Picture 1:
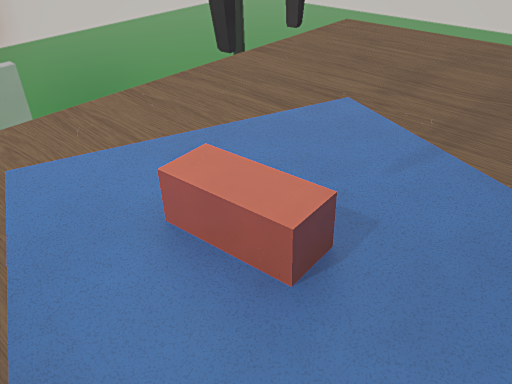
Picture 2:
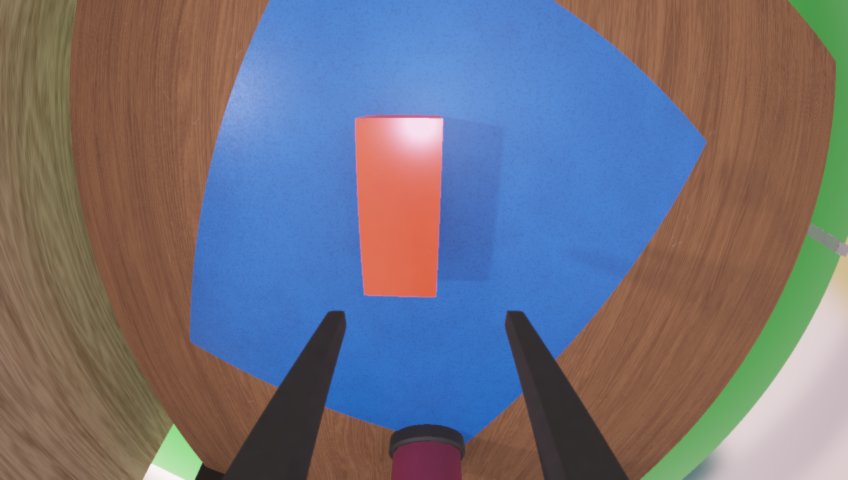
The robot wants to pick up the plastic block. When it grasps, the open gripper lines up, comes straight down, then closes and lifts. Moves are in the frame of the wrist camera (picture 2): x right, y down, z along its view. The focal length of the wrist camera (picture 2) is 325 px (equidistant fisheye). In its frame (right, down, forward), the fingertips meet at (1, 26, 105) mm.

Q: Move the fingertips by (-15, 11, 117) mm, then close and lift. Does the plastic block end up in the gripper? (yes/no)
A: no

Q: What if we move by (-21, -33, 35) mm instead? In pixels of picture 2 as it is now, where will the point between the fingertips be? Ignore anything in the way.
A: (377, 225)

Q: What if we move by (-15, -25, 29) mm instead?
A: (388, 242)

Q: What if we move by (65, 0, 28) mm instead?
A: (571, 298)

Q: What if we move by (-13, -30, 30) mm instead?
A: (395, 231)

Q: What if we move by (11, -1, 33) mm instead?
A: (450, 297)

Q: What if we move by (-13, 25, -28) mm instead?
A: (377, 430)

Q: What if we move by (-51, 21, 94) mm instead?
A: (344, 314)

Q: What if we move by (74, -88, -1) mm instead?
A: (611, 84)
